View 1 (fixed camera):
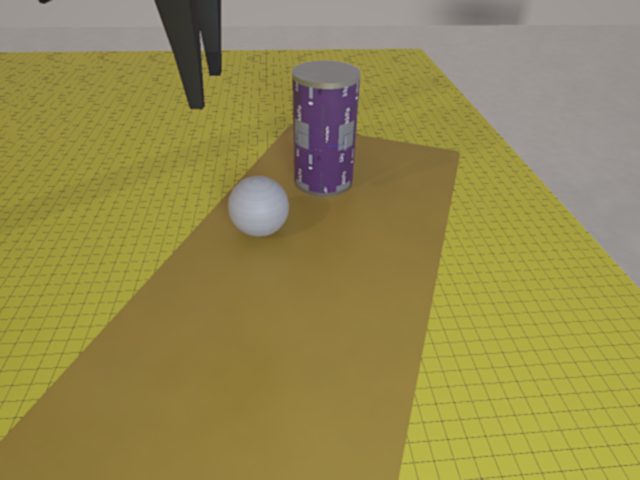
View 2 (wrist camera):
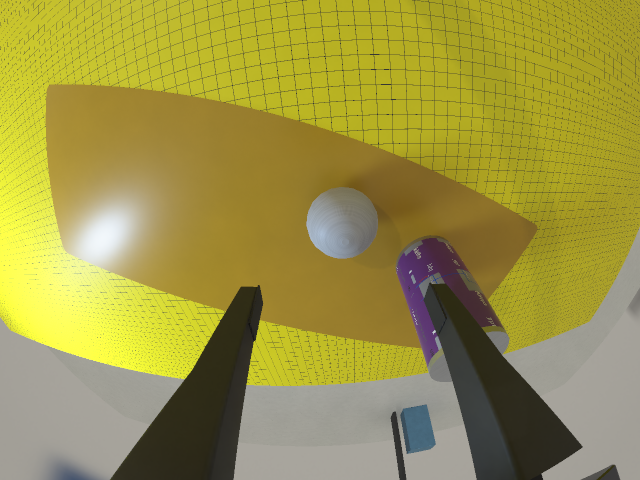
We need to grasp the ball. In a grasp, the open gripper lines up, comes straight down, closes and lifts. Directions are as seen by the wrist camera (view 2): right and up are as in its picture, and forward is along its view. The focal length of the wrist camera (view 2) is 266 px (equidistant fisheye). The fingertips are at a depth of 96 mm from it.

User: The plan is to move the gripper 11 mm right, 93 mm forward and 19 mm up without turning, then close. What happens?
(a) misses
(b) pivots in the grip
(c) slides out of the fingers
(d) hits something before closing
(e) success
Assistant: c
